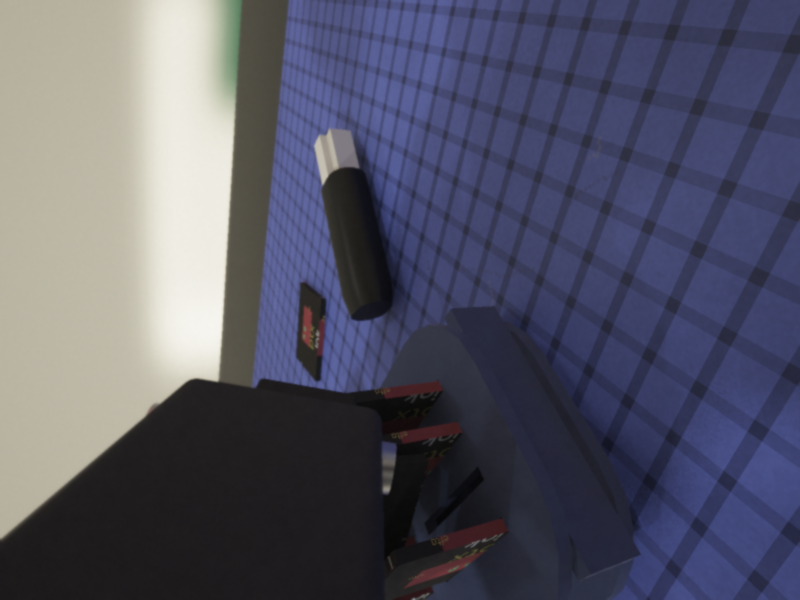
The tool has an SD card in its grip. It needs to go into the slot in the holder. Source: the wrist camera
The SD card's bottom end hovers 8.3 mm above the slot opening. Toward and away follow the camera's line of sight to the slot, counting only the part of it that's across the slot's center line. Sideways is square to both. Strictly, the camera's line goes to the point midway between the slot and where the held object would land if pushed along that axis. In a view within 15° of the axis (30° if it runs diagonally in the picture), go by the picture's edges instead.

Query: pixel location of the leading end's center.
(411, 514)
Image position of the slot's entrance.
(451, 503)
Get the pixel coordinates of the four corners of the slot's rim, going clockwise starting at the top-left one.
(477, 466), (484, 480), (428, 535), (424, 523)
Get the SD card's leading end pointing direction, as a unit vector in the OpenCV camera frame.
[0.91, 0.05, 0.40]
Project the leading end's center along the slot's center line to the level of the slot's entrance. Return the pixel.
(451, 503)
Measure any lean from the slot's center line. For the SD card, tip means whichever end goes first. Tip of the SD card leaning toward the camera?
Yes
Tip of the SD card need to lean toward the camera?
No
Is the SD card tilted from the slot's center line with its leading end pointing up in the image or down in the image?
Down
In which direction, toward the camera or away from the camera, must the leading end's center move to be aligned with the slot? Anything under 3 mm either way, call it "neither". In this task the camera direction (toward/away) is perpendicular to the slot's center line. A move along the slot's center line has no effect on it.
neither
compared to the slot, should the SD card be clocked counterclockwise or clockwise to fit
clockwise
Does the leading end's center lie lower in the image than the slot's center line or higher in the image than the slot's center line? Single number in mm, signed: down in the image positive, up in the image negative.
0.0
